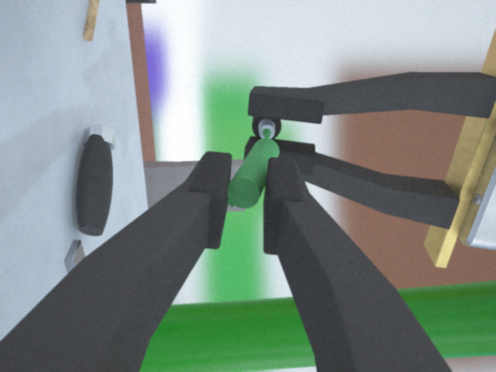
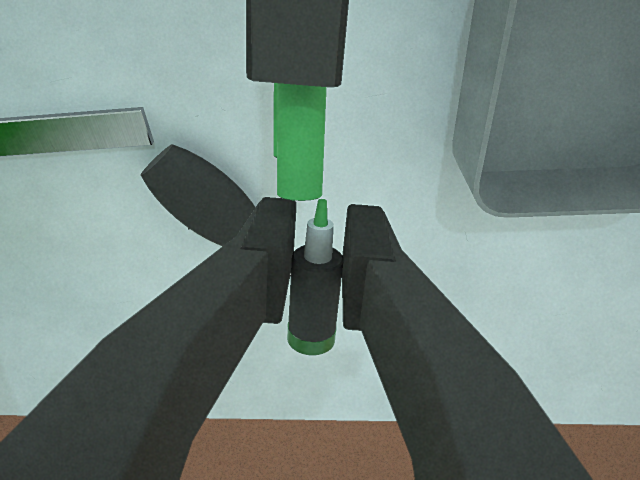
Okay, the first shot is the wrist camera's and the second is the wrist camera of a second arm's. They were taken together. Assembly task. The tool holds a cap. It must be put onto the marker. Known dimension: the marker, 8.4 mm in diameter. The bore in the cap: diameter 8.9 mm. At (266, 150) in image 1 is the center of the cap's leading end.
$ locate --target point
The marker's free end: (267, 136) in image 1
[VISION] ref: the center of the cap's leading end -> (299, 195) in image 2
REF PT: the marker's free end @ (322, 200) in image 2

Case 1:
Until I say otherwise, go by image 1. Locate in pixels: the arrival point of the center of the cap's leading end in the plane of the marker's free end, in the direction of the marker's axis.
(266, 149)
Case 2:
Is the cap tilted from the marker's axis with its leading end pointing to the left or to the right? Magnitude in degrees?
right, 11 degrees
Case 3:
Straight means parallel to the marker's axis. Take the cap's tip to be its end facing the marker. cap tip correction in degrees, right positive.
-11
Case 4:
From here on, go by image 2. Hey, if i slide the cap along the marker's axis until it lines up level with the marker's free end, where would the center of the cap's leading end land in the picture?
(299, 199)
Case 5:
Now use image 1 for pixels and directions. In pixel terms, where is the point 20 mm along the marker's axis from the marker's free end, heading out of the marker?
(267, 150)
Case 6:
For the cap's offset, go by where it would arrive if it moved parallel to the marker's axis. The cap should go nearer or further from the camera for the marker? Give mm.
Nearer, 6.4 mm.
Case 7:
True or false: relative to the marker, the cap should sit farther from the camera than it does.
False
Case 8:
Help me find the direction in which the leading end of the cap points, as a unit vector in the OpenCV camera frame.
[0.23, -0.41, 0.88]
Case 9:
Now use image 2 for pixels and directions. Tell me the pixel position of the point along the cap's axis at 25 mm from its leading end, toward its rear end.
(301, 101)
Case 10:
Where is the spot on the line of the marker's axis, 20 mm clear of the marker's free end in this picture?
(328, 130)
